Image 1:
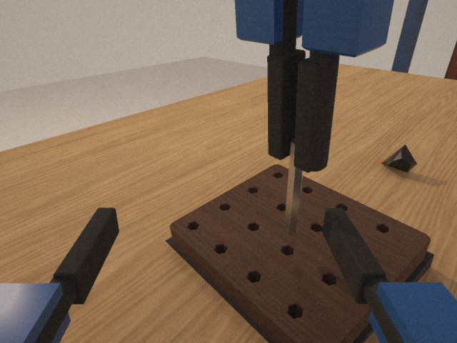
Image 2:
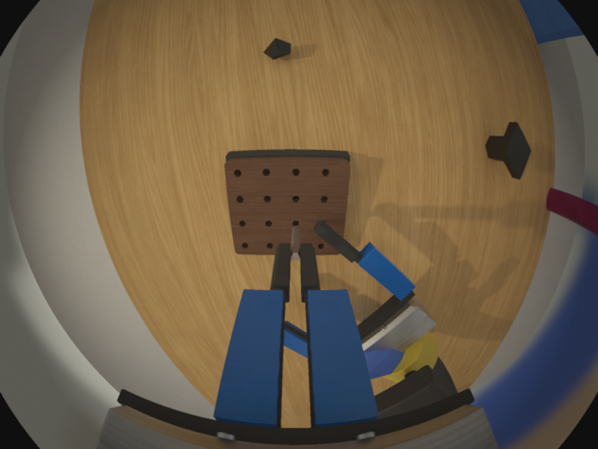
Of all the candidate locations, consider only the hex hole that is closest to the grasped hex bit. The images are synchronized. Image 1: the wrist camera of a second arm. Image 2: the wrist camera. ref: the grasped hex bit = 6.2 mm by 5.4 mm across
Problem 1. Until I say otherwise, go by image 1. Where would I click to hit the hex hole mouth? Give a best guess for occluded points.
[287, 250]

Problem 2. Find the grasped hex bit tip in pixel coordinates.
[290, 232]

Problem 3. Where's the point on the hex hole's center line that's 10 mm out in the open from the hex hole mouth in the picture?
[288, 234]

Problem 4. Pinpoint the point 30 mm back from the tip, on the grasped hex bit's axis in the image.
[295, 175]

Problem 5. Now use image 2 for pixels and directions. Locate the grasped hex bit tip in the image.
[296, 228]

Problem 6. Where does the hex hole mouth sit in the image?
[295, 224]

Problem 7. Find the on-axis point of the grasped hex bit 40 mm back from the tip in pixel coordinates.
[295, 253]

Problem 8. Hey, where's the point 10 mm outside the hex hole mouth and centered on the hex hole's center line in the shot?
[295, 229]

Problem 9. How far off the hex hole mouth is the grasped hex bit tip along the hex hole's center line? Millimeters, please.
10.9 mm

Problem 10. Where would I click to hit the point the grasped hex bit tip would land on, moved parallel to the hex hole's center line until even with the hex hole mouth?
[296, 222]

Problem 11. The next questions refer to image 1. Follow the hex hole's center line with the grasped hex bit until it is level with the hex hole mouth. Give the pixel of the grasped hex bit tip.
[289, 249]

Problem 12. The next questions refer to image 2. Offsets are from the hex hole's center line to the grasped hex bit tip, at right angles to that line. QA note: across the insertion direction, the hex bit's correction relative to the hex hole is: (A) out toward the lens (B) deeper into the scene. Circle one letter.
B

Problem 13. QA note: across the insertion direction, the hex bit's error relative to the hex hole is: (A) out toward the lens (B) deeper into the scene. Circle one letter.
A

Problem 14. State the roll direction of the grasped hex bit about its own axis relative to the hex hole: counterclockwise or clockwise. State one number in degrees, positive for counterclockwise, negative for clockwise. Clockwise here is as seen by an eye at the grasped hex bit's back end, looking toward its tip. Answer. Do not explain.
0

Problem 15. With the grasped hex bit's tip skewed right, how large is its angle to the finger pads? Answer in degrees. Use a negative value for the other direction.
1

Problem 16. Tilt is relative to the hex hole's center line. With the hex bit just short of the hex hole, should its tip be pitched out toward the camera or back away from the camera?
Out toward the camera

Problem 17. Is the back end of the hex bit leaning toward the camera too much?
Yes

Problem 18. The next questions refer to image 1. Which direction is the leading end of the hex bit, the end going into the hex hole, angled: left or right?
left
